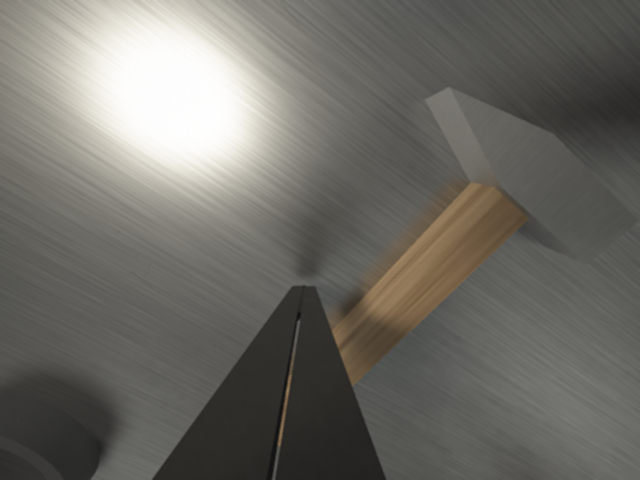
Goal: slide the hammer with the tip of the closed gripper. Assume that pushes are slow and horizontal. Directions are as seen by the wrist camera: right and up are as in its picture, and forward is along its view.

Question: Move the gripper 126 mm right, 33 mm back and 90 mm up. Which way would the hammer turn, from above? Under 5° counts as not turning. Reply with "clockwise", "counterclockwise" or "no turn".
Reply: clockwise

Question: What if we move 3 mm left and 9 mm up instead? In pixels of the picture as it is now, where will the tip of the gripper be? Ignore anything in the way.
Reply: (299, 272)

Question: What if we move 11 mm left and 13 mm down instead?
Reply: (283, 313)
